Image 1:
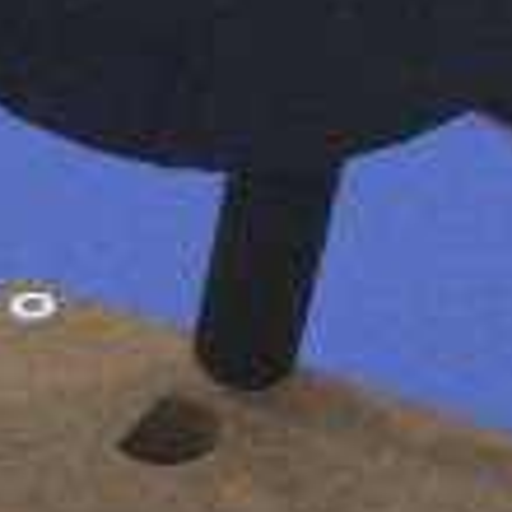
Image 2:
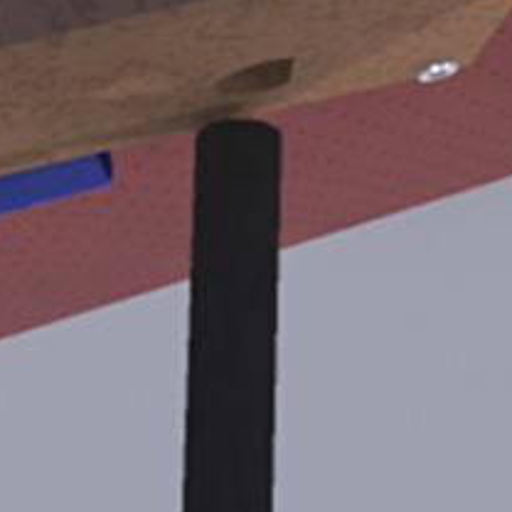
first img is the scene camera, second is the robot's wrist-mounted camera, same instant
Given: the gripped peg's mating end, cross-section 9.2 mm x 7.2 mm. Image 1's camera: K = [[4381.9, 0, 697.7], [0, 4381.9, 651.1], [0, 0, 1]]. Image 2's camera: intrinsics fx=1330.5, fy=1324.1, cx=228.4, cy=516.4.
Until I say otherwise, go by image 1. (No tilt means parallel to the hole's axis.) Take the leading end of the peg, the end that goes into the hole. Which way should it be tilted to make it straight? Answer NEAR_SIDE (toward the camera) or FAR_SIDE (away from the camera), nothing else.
NEAR_SIDE
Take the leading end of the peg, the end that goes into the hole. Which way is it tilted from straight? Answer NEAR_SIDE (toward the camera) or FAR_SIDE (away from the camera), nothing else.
FAR_SIDE
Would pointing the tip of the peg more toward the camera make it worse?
No
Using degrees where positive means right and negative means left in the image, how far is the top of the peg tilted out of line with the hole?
8°
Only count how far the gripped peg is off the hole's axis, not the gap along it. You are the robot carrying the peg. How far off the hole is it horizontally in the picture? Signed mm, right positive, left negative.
+7 mm
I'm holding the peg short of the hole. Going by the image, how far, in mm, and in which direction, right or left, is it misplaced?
7 mm, right
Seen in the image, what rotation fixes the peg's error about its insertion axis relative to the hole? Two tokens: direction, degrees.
anticlockwise 25
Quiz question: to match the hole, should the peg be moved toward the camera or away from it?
Toward it
